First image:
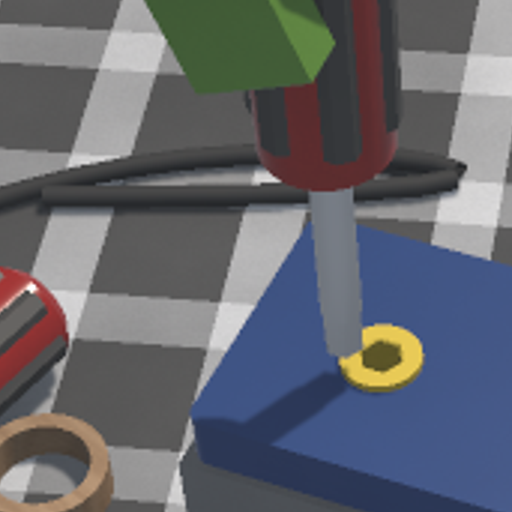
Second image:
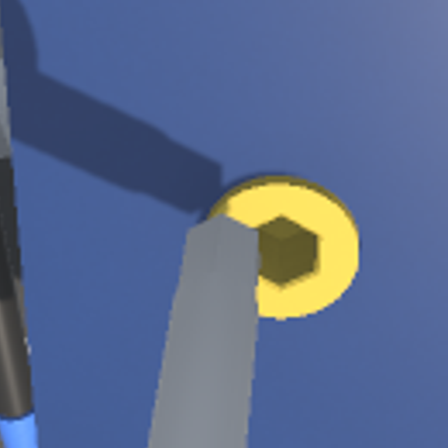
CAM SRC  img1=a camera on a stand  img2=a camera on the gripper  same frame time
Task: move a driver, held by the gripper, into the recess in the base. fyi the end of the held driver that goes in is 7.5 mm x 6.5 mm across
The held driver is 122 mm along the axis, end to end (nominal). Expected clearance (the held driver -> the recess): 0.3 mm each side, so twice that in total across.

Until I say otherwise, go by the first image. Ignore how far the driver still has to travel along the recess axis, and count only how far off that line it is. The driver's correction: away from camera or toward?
Away from the camera.
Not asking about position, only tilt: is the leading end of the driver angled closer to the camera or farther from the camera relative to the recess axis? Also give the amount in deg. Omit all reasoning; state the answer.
1° farther
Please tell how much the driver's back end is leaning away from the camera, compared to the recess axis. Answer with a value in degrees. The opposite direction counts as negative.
-1
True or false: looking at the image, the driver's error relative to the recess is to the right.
False
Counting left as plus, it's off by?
6.5 mm
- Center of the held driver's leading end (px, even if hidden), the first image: [344, 345]
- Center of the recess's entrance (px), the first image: [381, 355]
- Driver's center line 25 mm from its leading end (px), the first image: [336, 250]
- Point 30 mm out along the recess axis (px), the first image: [370, 239]
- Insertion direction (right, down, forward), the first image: [0.01, 0.65, 0.76]
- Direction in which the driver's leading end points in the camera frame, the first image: [-0.01, 0.63, 0.77]
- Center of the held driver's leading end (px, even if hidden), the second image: [224, 244]
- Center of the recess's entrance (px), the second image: [280, 253]
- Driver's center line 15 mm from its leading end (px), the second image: [211, 342]
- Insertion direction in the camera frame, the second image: [0.01, -0.59, 0.81]
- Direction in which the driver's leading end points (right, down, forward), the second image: [0.03, -0.60, 0.80]
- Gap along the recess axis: 6.2 mm
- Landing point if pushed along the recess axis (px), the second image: [228, 210]
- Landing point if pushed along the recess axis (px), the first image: [346, 368]
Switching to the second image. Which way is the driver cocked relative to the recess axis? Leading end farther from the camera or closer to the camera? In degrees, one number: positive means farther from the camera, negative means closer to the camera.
-1
